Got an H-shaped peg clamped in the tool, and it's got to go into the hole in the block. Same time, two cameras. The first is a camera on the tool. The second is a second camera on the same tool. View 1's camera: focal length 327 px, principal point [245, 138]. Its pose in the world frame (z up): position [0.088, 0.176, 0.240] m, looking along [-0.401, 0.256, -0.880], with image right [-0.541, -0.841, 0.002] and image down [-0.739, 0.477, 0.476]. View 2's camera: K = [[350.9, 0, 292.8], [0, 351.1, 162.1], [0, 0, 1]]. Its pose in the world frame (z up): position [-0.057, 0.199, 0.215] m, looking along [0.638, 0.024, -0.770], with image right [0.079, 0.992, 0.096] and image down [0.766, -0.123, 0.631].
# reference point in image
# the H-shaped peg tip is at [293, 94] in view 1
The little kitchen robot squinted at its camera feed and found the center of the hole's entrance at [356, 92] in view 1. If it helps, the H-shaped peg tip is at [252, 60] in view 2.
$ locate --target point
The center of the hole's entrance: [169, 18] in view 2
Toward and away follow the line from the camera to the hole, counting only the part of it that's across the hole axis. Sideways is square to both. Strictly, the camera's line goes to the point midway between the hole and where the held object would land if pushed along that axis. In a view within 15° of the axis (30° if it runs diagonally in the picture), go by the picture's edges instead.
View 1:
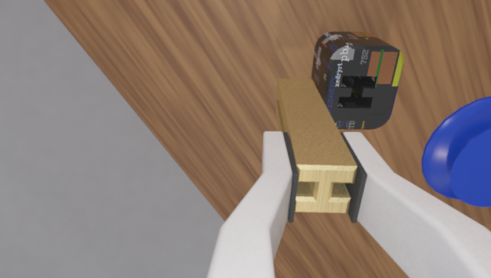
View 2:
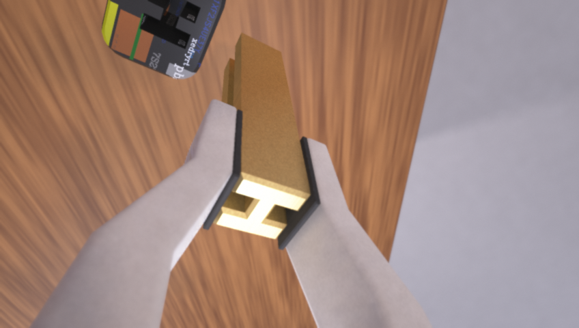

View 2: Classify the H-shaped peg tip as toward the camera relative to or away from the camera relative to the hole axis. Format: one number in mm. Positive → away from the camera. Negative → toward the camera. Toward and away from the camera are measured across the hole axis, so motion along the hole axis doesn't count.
6.0

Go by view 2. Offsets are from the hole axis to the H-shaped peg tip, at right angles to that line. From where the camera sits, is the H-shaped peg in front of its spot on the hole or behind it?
behind

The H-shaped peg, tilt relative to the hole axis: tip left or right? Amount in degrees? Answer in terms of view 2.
left, 1°
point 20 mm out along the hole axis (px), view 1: [367, 104]
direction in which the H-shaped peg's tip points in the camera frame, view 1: [0.02, -0.47, 0.88]
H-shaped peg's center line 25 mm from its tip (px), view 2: [253, 84]
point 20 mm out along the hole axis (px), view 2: [161, 33]
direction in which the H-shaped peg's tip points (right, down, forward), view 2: [-0.11, -0.64, 0.76]
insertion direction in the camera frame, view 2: [-0.10, -0.63, 0.77]
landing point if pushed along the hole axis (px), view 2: [252, 56]
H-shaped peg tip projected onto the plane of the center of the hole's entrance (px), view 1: [292, 92]
